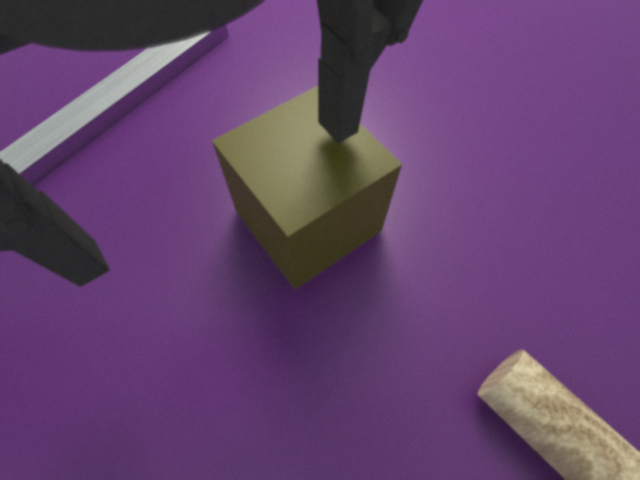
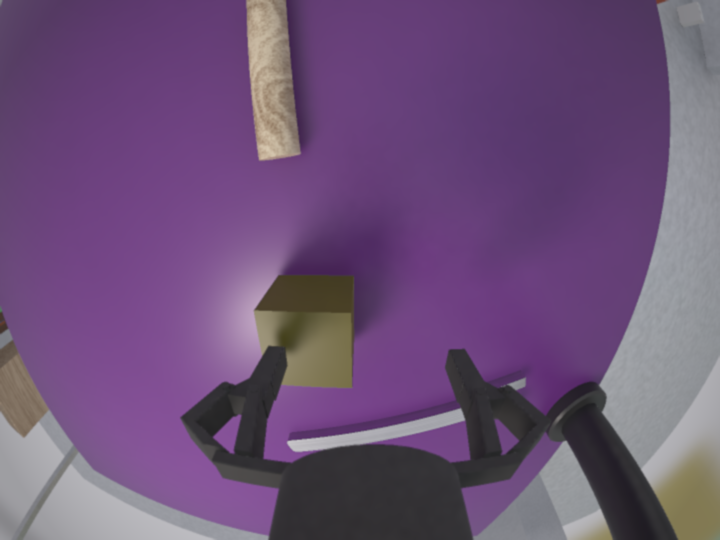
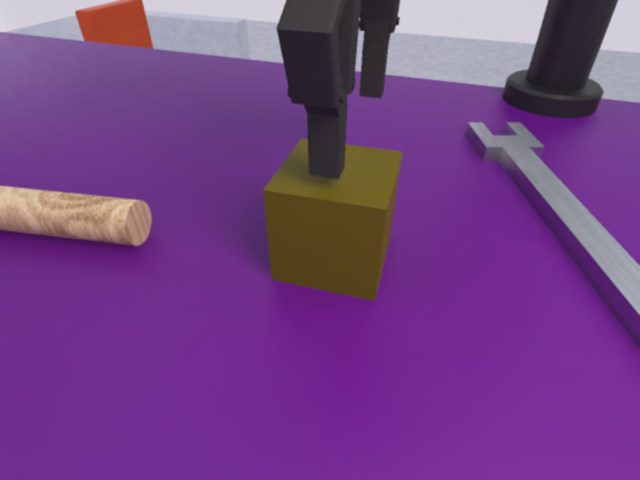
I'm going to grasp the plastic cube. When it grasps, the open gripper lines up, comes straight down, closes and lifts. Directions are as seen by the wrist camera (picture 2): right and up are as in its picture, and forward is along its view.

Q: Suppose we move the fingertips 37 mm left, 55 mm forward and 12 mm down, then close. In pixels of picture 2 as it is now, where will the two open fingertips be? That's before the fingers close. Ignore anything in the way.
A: (258, 348) and (377, 354)

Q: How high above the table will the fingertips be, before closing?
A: 15 mm

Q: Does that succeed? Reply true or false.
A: true

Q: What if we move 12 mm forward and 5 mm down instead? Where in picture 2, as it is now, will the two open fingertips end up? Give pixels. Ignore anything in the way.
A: (291, 358) and (440, 360)

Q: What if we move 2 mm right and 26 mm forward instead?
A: (298, 345) and (438, 347)
